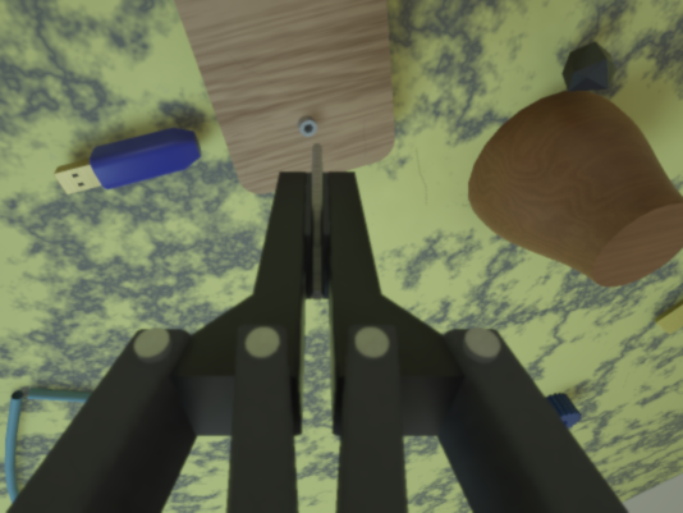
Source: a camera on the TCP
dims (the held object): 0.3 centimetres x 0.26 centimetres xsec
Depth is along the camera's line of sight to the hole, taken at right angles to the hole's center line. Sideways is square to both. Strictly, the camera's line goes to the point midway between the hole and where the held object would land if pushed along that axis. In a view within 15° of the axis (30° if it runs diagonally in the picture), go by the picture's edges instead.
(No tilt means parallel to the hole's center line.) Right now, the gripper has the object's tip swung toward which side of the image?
Right
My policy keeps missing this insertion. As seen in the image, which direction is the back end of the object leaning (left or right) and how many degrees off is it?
Left, 13 degrees
